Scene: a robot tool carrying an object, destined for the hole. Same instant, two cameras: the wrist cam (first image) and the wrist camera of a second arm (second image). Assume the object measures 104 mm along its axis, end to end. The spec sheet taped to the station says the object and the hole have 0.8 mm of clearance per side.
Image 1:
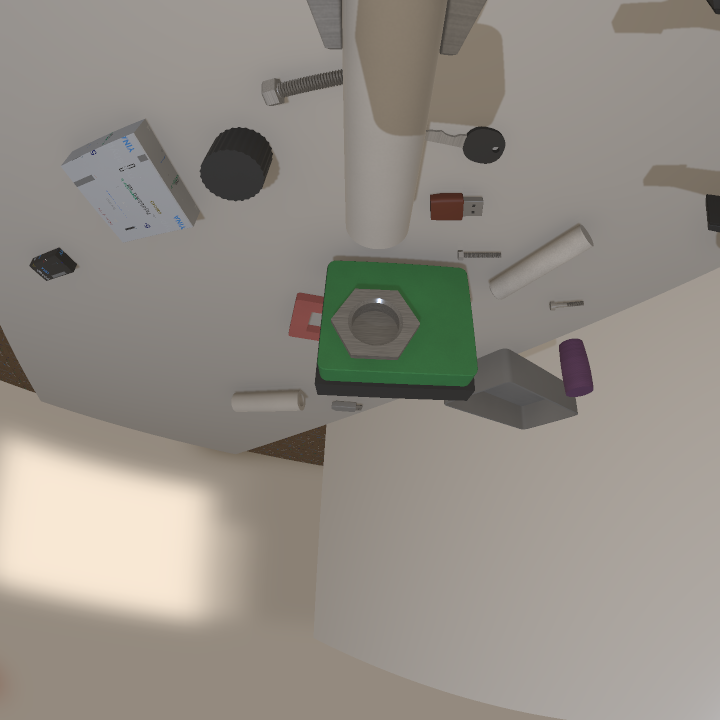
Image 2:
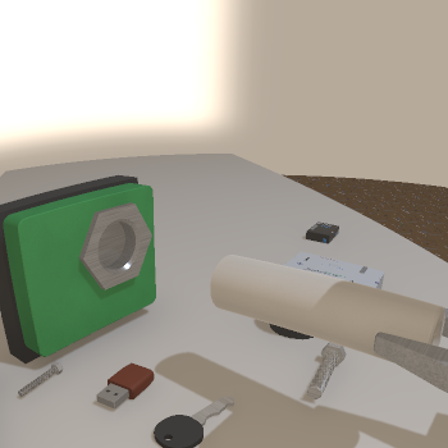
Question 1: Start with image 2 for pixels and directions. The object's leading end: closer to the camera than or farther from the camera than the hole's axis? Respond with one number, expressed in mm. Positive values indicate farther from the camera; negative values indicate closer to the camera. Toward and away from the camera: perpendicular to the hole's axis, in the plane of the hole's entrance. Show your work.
Image 2: tip at x=227, y=282, hole at x=119, y=246
Image 1: tip at x=377, y=224, hole at x=375, y=321
Let g be the gap along the axis, d the offset away from image 2's camera, and s the offset downward in image 2
s ≈ 1.6 mm
In image 2 it looks 55.6 mm out along the axis: 0.68 g + 0.73 d = 55.6
In image 1 it looks -3.1 mm across the axis (right is positive): -0.91 d + 0.41 s = -3.1
Solving: g = 77.3 mm, d = 4.1 mm
Answer: 4.1
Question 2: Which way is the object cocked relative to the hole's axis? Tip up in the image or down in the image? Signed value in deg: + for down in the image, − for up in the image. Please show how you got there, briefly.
Tip at x=227, y=282
50 mm back along its center line: x=318, y=305
If it were straight, that would be at x=318, y=312
The difference has a component of 6.7 px up in the image
At about 2.25 px/mm, that's 6.7 / 2.25 = 3.0 mm
Its rear end leans asin(3.0 / 50) = 3° that way, so its tip points down in the image
Answer: 3
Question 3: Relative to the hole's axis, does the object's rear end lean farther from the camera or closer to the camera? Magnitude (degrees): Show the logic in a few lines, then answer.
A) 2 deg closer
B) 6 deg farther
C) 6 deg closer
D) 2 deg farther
Tip at x=227, y=282
50 mm back along its center line: x=318, y=305
If it were straight, that would be at x=318, y=312
The difference has a component of 1.5 px closer to the camera
At about 0.81 px/mm, that's 1.5 / 0.81 = 1.9 mm
Its rear end leans asin(1.9 / 50) = 2° that way, so its tip points farther from the camera
Answer: A
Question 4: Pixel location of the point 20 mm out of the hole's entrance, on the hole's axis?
x=143, y=253
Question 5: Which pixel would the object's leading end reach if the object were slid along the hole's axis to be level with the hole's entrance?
x=123, y=250
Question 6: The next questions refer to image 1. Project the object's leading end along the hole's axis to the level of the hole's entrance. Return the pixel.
x=370, y=316
